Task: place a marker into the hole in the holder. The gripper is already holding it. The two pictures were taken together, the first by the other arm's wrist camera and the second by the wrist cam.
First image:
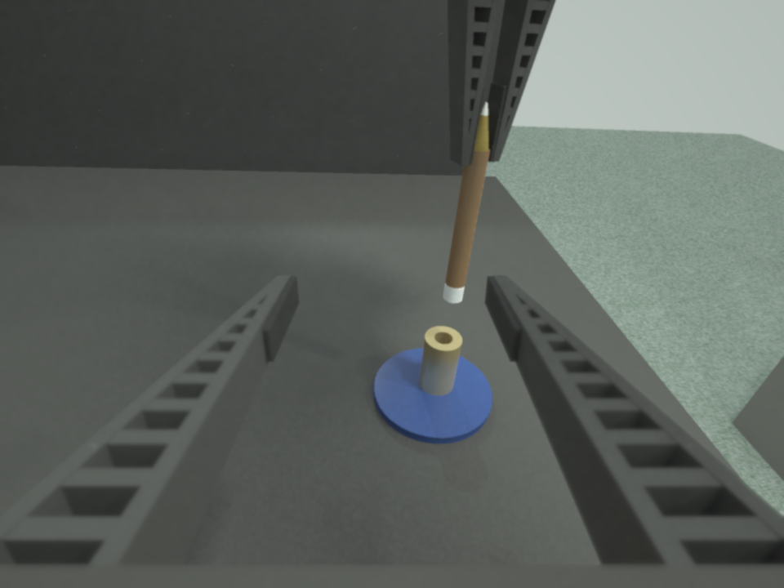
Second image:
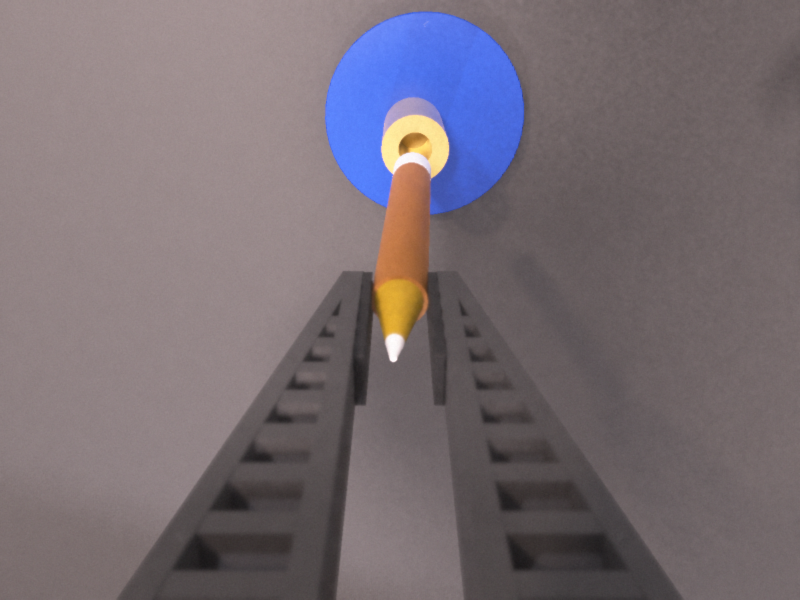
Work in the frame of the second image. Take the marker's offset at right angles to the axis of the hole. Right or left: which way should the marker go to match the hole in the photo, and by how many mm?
Right, 1 mm
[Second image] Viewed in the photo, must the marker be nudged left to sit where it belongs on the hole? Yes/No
No
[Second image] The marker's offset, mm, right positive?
-1 mm
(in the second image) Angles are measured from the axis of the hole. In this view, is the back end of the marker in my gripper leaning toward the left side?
Yes
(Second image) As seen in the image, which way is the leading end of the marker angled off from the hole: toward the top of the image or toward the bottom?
top
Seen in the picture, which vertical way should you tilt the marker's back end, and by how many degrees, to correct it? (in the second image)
Up, 3°
